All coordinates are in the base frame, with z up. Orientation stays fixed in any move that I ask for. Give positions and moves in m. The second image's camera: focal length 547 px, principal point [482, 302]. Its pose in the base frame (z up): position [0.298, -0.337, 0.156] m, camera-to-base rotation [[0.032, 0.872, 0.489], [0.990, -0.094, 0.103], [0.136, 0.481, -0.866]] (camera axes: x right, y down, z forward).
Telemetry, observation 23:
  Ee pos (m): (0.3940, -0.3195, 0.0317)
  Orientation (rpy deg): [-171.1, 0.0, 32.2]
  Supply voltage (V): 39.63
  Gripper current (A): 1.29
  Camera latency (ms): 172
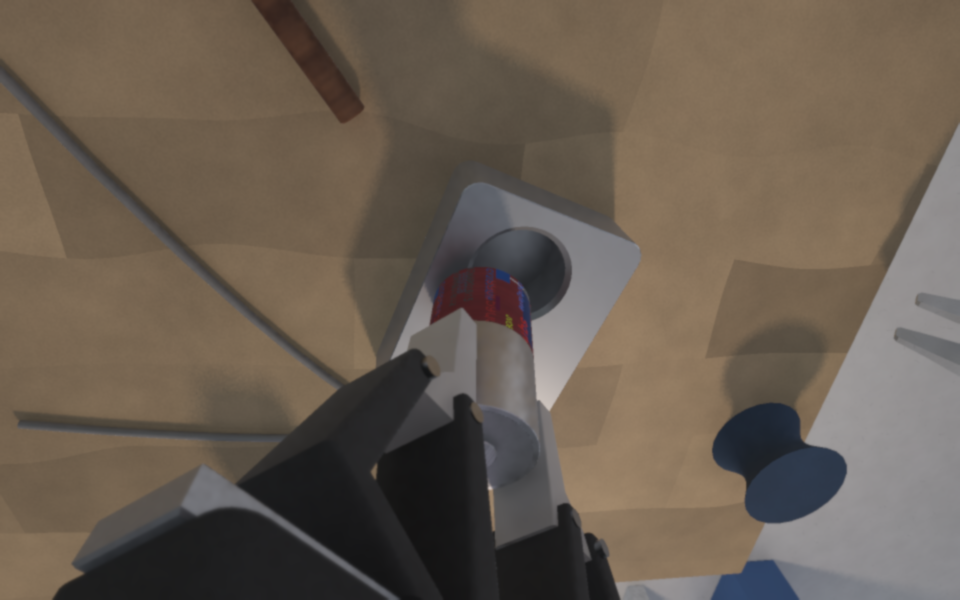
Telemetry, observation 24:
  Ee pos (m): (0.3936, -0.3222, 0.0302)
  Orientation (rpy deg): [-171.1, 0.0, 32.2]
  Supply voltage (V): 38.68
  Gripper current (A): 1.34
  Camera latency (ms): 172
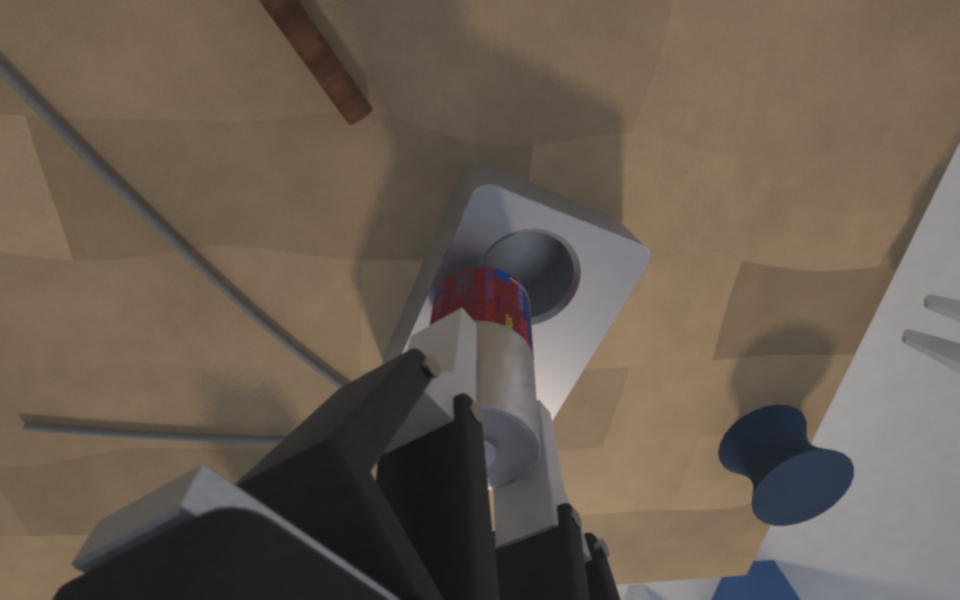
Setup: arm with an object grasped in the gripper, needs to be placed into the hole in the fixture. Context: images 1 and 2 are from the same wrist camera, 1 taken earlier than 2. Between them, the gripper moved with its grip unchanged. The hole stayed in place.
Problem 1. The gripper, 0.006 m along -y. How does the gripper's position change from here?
(0.0000, -0.0060, 0.0000)
